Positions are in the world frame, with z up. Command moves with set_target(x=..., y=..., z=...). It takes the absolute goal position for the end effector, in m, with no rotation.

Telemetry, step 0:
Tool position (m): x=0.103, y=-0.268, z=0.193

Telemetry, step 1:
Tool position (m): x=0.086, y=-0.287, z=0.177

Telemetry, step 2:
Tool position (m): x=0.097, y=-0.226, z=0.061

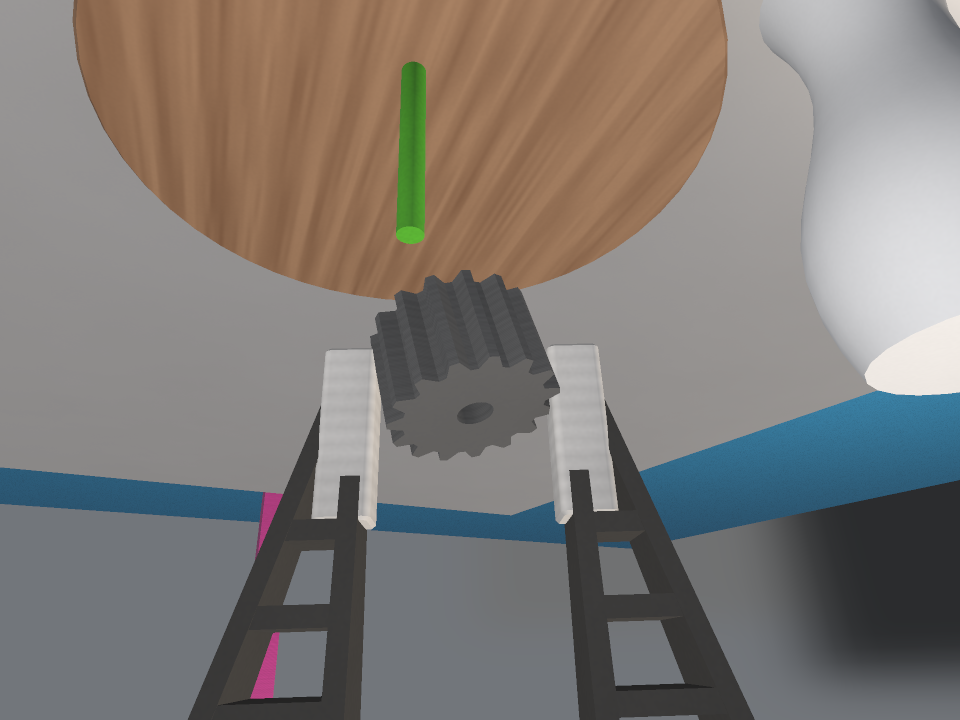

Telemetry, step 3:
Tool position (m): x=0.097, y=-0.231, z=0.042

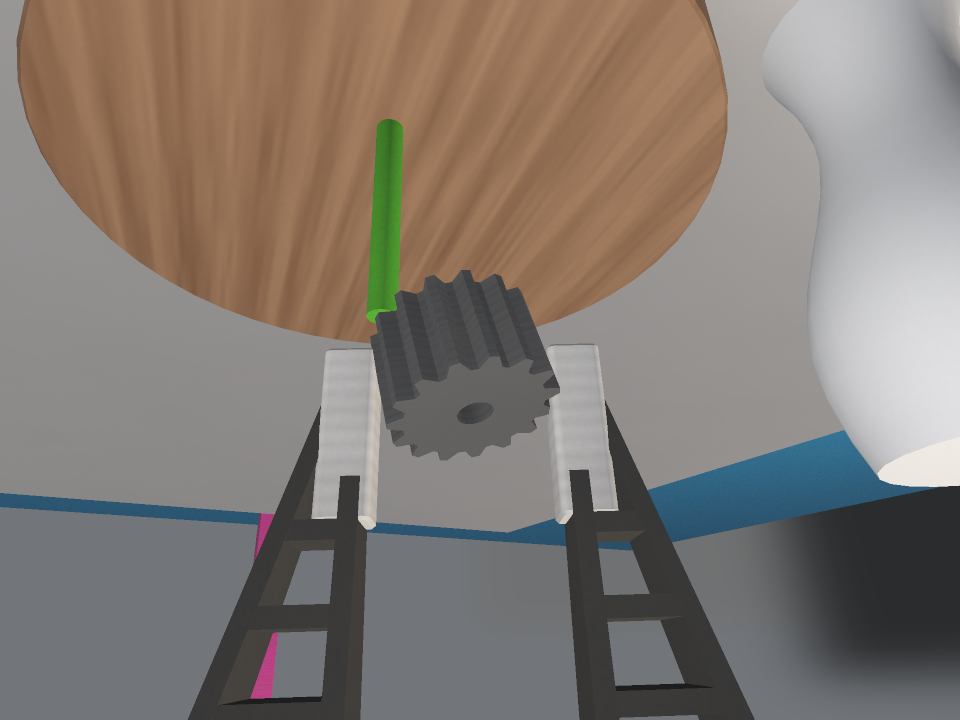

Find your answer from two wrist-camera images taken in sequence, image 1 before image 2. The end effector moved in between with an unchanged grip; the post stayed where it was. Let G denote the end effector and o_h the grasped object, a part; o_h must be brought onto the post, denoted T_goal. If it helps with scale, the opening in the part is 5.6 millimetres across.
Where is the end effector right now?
x=0.097, y=-0.231, z=0.042
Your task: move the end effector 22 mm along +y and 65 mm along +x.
set_target(x=0.162, y=-0.209, z=0.042)
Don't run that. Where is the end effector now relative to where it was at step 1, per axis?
x=0.011, y=0.056, z=-0.135
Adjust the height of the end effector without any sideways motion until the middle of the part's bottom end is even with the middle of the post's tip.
set_target(x=0.097, y=-0.231, z=0.038)
